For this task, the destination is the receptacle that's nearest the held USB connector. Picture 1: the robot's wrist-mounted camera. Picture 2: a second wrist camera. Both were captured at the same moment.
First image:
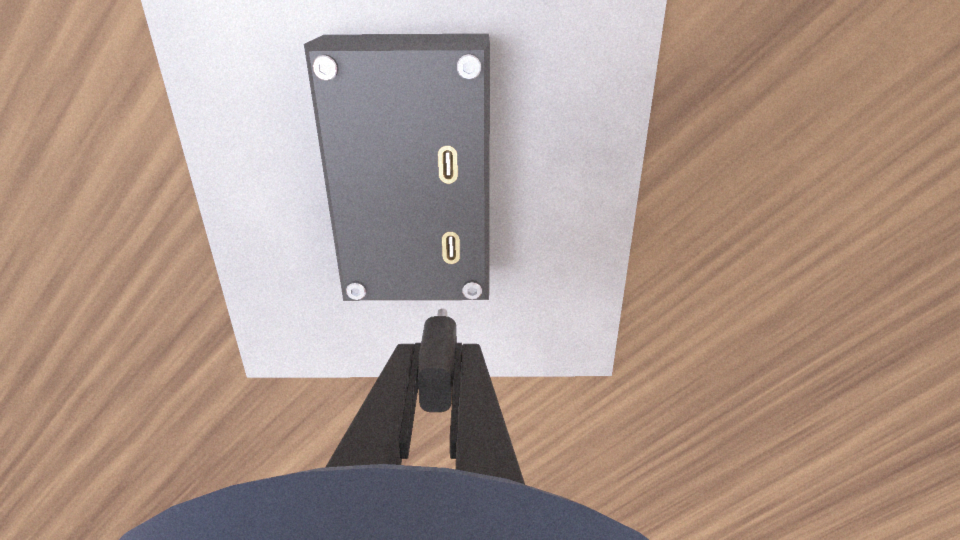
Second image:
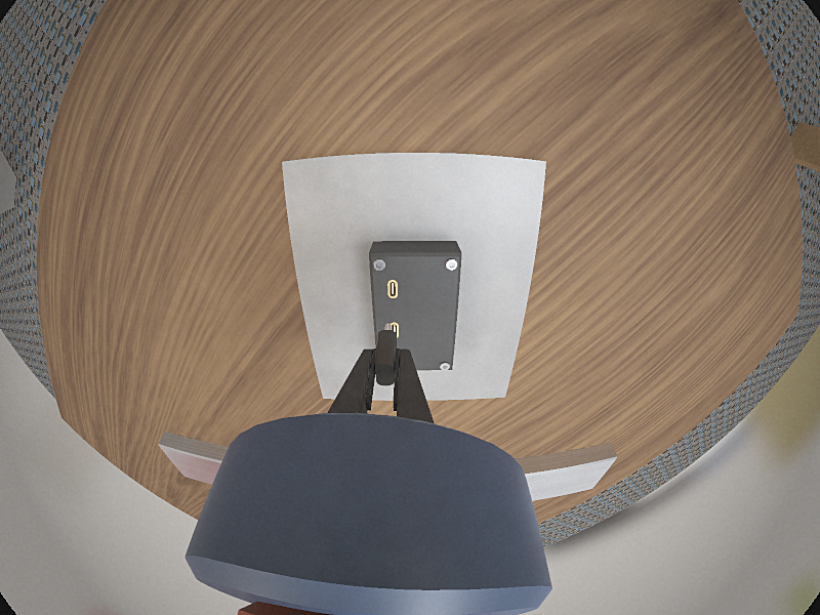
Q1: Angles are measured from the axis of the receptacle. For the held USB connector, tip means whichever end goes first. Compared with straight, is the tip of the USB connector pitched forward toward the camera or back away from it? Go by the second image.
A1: The tip is pitched forward toward the camera.
